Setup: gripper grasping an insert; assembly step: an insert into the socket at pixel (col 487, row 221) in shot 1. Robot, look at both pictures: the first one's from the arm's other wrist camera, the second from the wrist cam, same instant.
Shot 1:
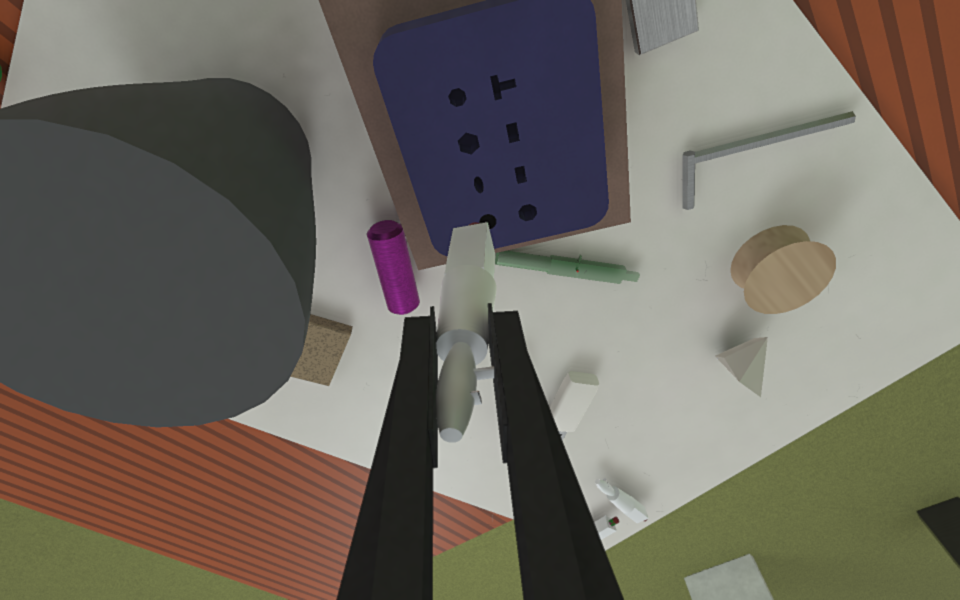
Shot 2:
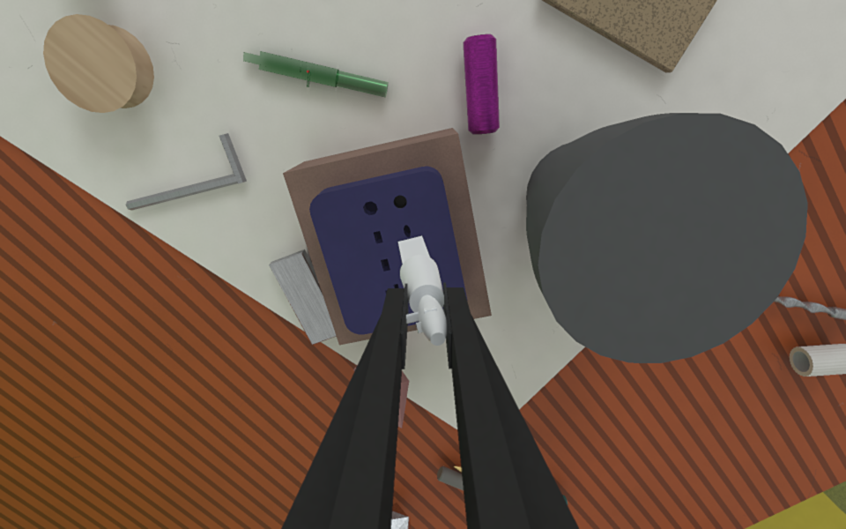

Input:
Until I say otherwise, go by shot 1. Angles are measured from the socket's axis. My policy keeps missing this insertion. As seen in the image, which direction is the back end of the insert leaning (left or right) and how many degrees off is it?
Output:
Left, 7 degrees
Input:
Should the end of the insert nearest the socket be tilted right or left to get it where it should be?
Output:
left
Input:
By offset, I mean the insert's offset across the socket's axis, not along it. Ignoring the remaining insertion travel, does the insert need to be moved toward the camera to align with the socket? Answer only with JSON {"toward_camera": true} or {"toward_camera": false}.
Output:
{"toward_camera": false}
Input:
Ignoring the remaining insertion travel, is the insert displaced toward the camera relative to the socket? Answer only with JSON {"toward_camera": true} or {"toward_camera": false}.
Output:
{"toward_camera": true}
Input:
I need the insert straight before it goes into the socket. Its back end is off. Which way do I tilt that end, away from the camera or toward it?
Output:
Away from the camera.
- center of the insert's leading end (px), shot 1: (475, 229)
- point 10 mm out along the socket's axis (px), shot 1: (490, 238)
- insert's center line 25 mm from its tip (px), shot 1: (469, 282)
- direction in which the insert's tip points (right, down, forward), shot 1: [0.05, -0.60, 0.80]
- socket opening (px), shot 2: (400, 201)
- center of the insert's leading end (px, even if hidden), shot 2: (411, 245)
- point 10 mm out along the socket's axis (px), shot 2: (399, 207)
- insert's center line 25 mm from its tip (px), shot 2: (418, 270)
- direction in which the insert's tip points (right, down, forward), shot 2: [-0.12, -0.37, 0.92]
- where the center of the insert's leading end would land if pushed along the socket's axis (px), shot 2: (412, 227)
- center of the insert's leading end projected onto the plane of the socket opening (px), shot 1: (471, 190)
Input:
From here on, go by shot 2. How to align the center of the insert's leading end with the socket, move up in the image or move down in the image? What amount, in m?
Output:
0.0113 m up
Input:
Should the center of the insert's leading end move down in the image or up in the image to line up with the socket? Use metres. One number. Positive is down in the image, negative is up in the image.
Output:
-0.0113
